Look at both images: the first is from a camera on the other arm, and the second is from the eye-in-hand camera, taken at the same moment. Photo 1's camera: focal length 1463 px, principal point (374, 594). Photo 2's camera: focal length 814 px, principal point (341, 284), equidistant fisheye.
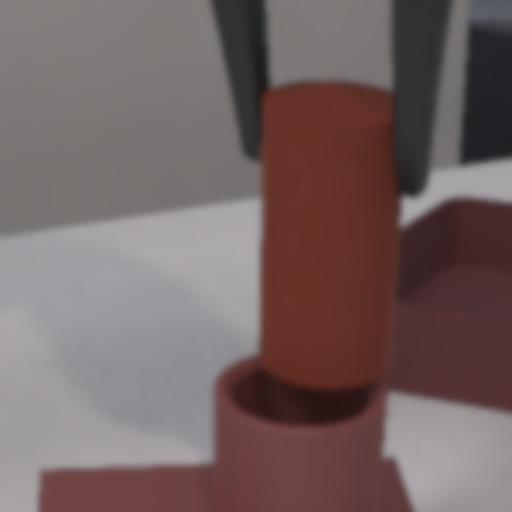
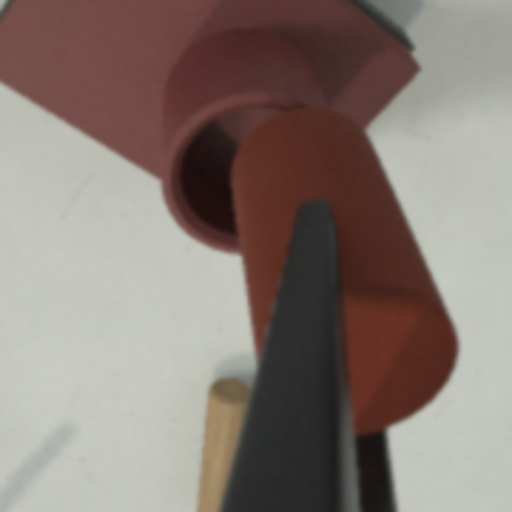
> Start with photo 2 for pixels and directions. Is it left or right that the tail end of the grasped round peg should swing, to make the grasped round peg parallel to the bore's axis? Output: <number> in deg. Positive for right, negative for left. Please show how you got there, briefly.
Tip at (305, 174)
50 mm back along its center line: (348, 324)
If it were straight, that would be at (348, 324)
The difference has a component of 0.0 px right
At about 6.11 px/mm, that's 0.0 / 6.11 = 0.0 mm
Its tail end leans asin(0.0 / 50) = 0° that way
Answer: 0
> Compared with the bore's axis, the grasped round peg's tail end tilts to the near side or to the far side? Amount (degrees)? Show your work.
If it were straight, the grasped round peg would be seen about 30° from end-on
It's seen about 30° from end-on
Its tail end leans 30 - 30 = 0°
Answer: 0°
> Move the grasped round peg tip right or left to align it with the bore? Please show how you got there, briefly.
Tip at (305, 174), bore at (254, 179)
Gap along the axis ≈ 3.5 mm
Pushed straight in, it lands at (303, 166)
Its miss has a component of 50.3 px right
Scale that way ≈ 4.62 px/mm
Offset = 50.3 / 4.62 = 10.9 mm
Answer: left
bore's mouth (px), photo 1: (301, 387)
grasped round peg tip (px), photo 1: (324, 356)
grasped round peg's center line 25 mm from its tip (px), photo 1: (329, 257)
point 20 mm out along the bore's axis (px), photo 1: (304, 309)
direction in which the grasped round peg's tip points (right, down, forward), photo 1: [-0.06, 0.81, 0.59]
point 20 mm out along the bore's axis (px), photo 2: (263, 229)
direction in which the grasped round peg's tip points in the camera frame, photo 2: [-0.18, -0.60, 0.78]
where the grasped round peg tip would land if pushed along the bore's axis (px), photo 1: (324, 370)
